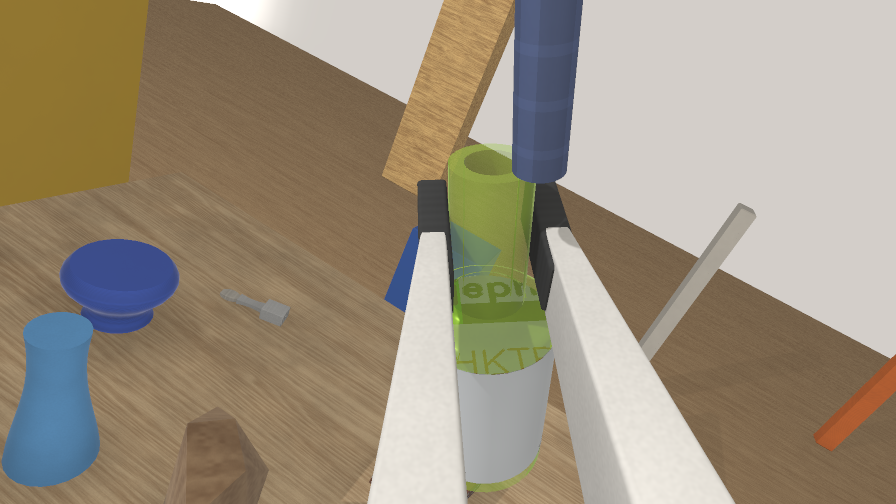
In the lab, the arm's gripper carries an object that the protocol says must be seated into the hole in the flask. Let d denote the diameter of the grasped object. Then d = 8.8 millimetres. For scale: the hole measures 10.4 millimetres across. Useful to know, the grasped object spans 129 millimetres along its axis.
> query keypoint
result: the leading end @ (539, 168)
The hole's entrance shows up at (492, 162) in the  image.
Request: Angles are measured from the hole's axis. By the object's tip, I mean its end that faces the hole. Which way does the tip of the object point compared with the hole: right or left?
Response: Right
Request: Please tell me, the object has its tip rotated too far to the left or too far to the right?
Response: Too far to the right.
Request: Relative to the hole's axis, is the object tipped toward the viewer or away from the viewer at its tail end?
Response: toward
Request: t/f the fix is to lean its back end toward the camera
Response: false
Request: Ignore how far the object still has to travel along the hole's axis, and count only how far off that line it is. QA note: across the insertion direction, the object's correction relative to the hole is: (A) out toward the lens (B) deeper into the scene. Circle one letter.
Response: B
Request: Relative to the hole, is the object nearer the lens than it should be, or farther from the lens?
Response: Nearer
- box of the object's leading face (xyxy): [511, 155, 566, 183]
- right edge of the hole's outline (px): (521, 163)
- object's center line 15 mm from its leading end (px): (544, 78)
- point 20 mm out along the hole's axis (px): (497, 46)
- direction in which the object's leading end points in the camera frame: [0.06, 0.77, 0.63]
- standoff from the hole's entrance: 3.1 mm
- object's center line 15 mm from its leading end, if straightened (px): (548, 75)
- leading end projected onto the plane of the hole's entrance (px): (537, 185)
